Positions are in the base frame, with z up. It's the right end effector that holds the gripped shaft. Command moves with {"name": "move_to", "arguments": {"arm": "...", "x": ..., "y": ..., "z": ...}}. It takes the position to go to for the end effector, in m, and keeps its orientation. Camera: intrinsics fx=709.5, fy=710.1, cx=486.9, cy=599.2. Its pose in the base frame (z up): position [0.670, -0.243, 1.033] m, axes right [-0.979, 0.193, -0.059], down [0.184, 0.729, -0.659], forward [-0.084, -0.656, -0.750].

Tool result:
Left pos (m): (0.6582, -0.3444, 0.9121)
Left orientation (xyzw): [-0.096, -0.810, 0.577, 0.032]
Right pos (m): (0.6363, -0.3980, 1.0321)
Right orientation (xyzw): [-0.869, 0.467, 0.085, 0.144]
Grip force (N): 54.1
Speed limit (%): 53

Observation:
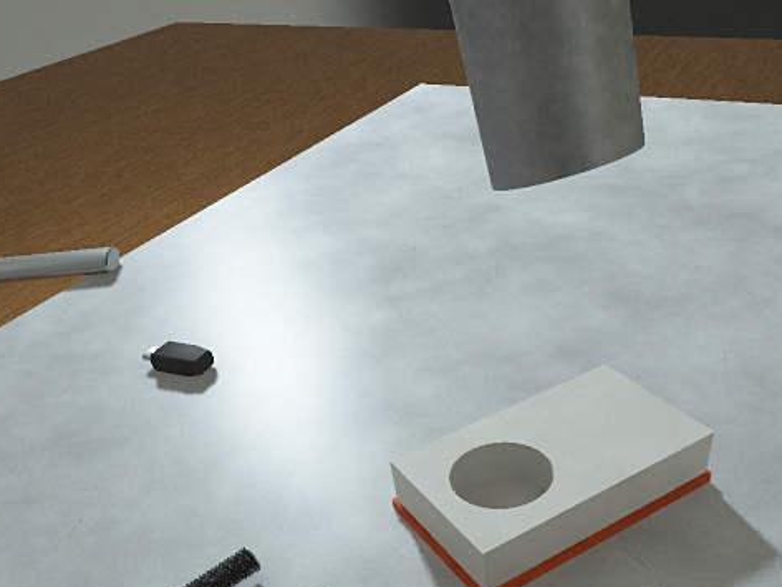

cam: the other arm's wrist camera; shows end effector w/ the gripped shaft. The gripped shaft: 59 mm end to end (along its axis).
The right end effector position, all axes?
(0.6363, -0.3980, 1.0321)

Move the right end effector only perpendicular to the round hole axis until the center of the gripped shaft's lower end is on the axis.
{"name": "move_to", "arguments": {"arm": "right", "x": 0.6497, "y": -0.4109, "z": 1.0321}}

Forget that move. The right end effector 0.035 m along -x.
{"name": "move_to", "arguments": {"arm": "right", "x": 0.6013, "y": -0.3980, "z": 1.0321}}
